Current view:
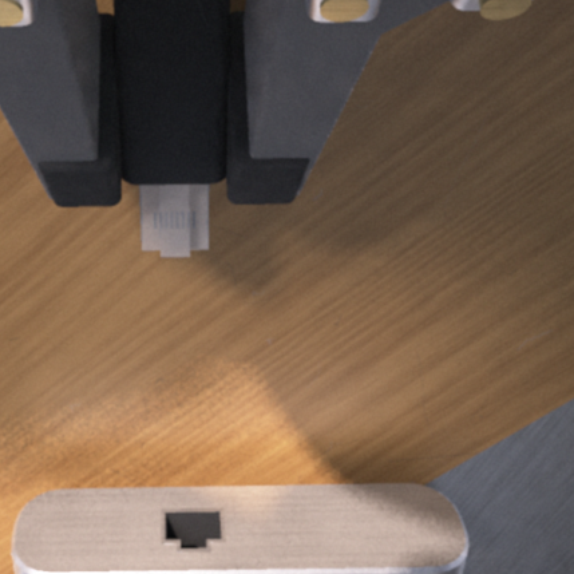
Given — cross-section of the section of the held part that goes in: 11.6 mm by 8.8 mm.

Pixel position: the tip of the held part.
x=175, y=240
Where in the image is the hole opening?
x=192, y=525
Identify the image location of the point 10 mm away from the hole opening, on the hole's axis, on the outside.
x=192, y=494
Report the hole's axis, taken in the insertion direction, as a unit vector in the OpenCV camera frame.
[0.01, 0.87, 0.49]
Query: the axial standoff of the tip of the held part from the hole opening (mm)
74.7
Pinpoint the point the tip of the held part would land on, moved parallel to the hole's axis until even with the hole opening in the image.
x=179, y=524
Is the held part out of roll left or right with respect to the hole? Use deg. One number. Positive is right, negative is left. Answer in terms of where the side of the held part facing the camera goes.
0
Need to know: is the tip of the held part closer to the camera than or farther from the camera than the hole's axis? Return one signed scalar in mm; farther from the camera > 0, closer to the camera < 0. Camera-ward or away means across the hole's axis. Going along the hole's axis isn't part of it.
0.4
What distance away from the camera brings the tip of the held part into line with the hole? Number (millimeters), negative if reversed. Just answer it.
-0.4
